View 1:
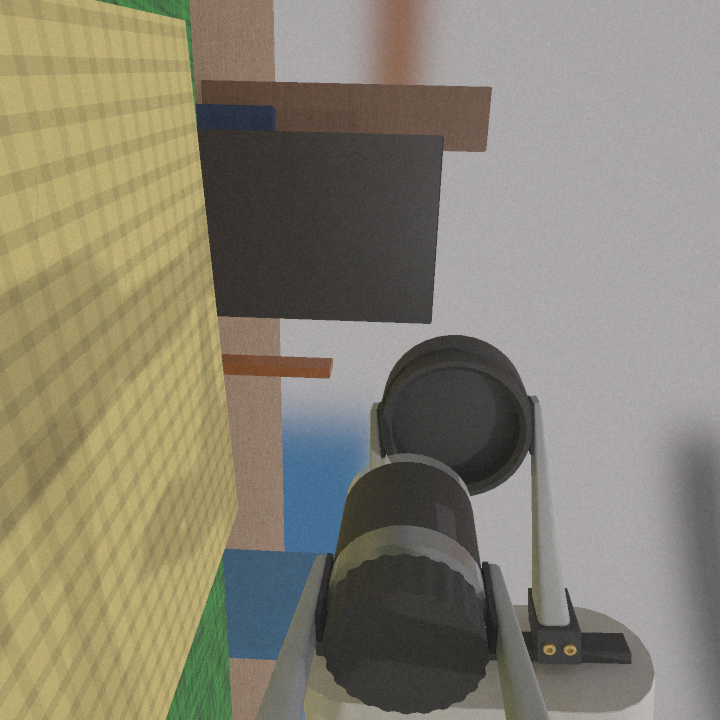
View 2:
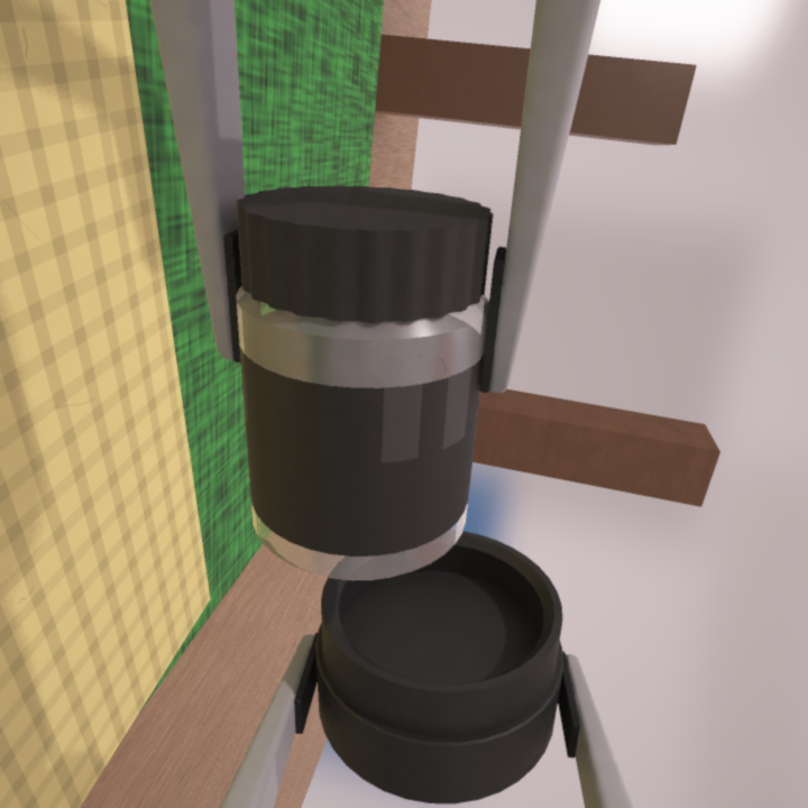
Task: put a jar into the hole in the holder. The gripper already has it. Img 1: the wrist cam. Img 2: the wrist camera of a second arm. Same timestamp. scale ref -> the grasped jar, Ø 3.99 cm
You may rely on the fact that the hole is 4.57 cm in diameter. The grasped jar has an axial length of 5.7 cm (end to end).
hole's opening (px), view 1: (454, 432)
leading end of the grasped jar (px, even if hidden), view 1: (408, 503)
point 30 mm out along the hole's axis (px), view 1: (457, 474)
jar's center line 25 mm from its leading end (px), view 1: (406, 557)
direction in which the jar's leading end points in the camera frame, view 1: [0.09, -0.37, 0.92]
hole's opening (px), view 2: (441, 595)
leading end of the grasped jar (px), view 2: (360, 514)
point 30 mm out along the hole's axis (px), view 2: (447, 478)
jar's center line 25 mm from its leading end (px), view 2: (362, 397)
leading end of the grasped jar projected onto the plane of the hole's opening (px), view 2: (361, 627)
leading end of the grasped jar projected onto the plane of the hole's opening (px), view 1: (412, 462)
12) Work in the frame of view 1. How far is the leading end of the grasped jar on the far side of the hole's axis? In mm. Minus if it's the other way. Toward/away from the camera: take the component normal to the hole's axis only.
13.1
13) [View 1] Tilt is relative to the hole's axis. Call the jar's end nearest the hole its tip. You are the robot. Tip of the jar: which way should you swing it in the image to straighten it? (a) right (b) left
a
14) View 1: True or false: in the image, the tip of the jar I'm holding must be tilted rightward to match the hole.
True
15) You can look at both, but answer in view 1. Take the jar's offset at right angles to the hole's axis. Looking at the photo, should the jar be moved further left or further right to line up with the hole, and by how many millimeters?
Further right, 15.1 mm
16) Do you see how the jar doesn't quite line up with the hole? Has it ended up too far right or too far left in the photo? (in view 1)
It's ended up too far left.
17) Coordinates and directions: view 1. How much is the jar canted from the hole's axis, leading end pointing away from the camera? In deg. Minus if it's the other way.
-3.6
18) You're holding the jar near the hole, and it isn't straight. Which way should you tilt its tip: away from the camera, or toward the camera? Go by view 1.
away
